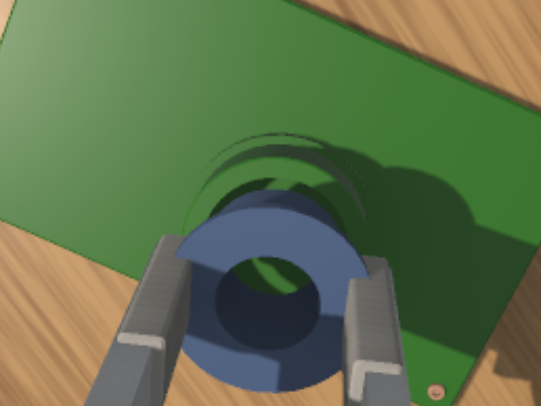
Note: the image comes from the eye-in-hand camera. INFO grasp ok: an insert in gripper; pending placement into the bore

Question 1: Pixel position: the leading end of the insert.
[274, 252]
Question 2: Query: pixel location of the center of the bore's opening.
[274, 250]
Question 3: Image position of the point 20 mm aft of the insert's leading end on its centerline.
[268, 300]
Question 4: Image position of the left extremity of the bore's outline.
[201, 237]
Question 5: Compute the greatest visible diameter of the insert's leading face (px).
138 px
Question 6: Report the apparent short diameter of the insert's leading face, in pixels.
123 px
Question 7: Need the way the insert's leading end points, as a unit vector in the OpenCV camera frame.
[0.09, -0.36, 0.93]
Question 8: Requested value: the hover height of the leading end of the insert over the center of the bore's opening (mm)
4 mm
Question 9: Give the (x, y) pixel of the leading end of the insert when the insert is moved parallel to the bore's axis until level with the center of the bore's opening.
[275, 247]
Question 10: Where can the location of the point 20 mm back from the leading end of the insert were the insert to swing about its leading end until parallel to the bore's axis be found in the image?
[269, 284]
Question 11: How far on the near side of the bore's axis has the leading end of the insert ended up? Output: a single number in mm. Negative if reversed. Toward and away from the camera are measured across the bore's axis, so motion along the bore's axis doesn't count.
1
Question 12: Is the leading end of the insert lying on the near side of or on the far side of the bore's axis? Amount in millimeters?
near side, 1 mm
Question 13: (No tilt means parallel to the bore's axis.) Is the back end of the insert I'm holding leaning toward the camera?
No.
